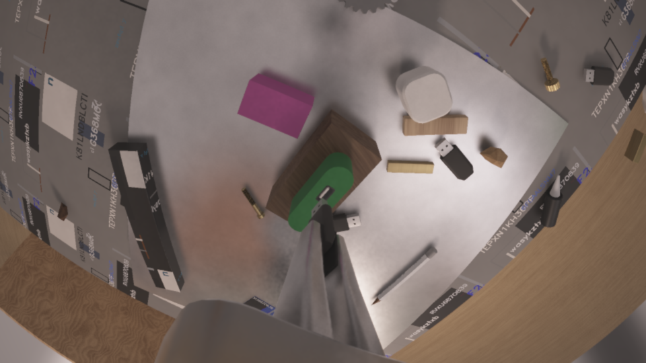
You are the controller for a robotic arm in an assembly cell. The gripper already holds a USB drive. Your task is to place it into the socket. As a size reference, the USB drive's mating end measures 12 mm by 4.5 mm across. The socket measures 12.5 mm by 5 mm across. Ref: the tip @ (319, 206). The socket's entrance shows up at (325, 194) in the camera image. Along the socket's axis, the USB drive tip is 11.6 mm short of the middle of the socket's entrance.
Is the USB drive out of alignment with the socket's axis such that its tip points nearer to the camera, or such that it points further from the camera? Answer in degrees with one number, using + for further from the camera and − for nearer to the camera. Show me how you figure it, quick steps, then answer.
Tip at (319, 206)
20 mm back along its center line: (320, 222)
If it were straight, that would be at (317, 225)
The difference has a component of 2.4 px nearer to the camera
At about 1.31 px/mm, that's 2.4 / 1.31 = 1.8 mm
Its back end leans asin(1.8 / 20) = 5° that way, so its tip points further from the camera
Final answer: 5
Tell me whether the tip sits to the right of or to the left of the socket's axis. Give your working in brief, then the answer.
Tip at (319, 206), socket at (325, 194)
Gap along the axis ≈ 11.6 mm
Pushed straight in, it lands at (319, 196)
Its miss has a component of 5.2 px to the left
Scale that way ≈ 1.47 px/mm
Offset = 5.2 / 1.47 = 3.5 mm
Final answer: left
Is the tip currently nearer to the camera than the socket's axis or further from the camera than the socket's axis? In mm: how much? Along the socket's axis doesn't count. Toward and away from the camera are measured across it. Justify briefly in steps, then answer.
Tip at (319, 206), socket at (325, 194)
Gap along the axis ≈ 11.6 mm
Pushed straight in, it lands at (319, 196)
Its miss has a component of 2.0 px further from the camera
Scale that way ≈ 1.23 px/mm
Offset = 2.0 / 1.23 = 1.6 mm
Final answer: further, 1.6 mm
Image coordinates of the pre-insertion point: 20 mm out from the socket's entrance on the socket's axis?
(324, 211)
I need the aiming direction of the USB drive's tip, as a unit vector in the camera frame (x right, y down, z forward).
[-0.04, -0.42, 0.90]
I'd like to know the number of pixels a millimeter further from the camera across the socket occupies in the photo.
1.2
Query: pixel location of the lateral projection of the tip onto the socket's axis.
(324, 204)
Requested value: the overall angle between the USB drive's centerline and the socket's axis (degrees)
7°
